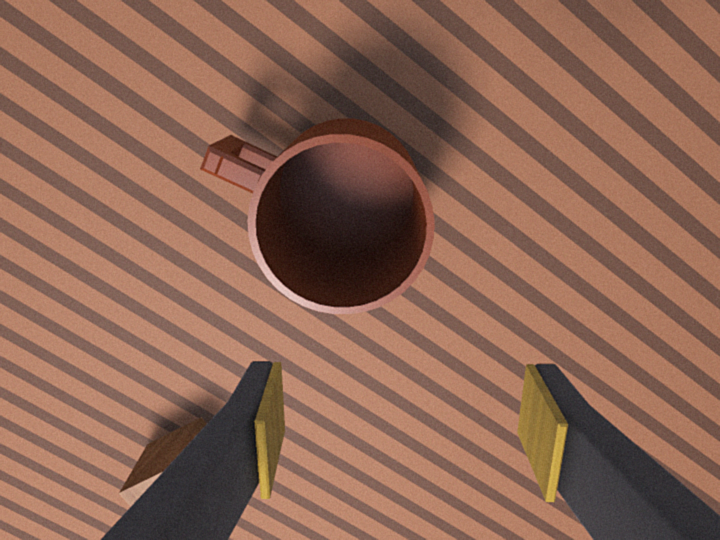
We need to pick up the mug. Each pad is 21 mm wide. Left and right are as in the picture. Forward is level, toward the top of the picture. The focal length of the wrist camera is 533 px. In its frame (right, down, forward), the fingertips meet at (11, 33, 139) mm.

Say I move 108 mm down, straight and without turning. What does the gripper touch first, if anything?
Nothing

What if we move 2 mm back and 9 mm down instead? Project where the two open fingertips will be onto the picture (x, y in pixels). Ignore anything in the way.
(288, 383) and (511, 385)

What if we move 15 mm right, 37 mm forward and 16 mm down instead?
(341, 243) and (576, 244)

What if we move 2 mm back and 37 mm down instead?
(300, 337) and (489, 339)

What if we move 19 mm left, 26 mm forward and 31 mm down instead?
(230, 262) and (438, 263)

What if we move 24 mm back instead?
(288, 469) and (511, 471)

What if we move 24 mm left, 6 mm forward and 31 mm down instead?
(221, 323) and (420, 325)

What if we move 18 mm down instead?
(292, 362) and (504, 363)

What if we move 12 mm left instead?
(236, 396) and (473, 398)
